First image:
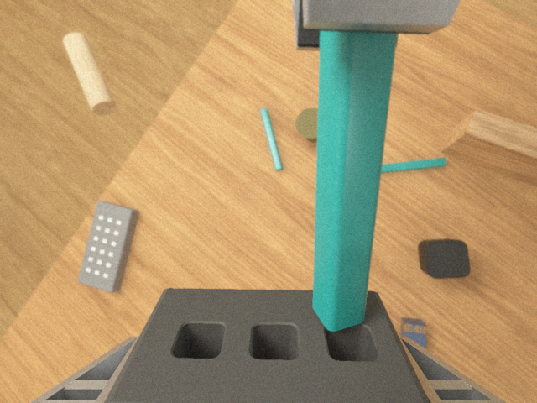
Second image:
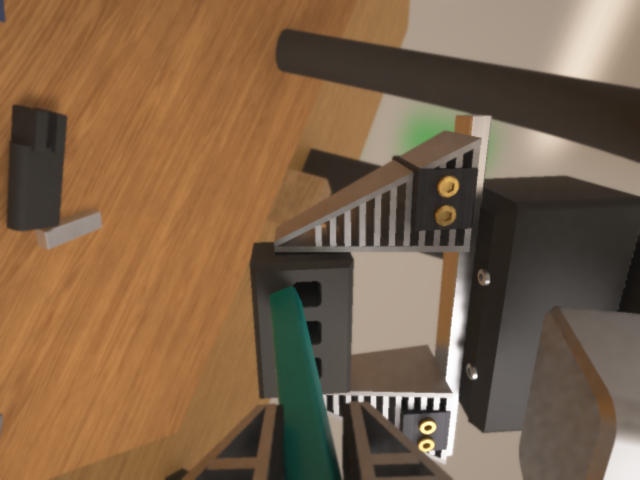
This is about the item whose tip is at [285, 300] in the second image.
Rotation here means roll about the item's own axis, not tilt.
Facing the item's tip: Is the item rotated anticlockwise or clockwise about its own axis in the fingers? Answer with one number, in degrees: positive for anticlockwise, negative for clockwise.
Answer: -20
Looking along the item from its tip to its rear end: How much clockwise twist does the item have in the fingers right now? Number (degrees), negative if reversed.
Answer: 20
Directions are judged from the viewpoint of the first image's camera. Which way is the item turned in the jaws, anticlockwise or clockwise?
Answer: anticlockwise
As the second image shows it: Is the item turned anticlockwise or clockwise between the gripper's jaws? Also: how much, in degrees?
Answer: anticlockwise, 20°
